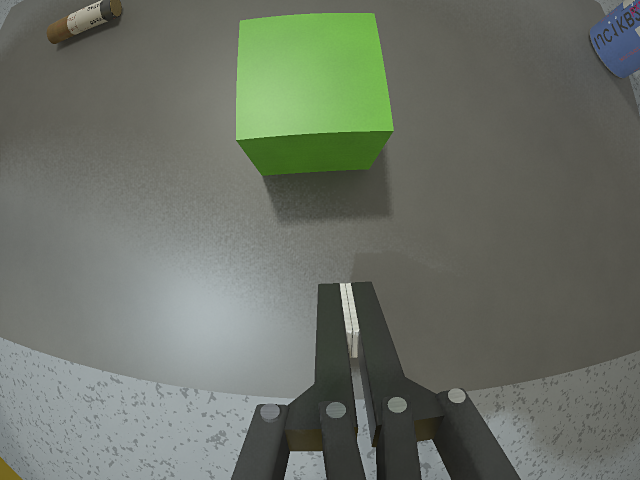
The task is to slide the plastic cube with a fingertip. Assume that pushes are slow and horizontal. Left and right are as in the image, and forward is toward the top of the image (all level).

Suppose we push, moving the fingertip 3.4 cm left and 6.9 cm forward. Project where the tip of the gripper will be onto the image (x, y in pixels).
(259, 121)

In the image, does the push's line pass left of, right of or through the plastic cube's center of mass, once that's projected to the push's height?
Left of it

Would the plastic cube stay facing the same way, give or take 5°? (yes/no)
no

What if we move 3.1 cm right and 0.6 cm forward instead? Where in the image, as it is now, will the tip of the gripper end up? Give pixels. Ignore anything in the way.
(424, 279)

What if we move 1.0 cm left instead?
(318, 296)

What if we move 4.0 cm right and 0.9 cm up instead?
(453, 296)

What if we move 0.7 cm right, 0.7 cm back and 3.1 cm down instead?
(354, 302)

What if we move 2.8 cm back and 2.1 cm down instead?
(340, 350)
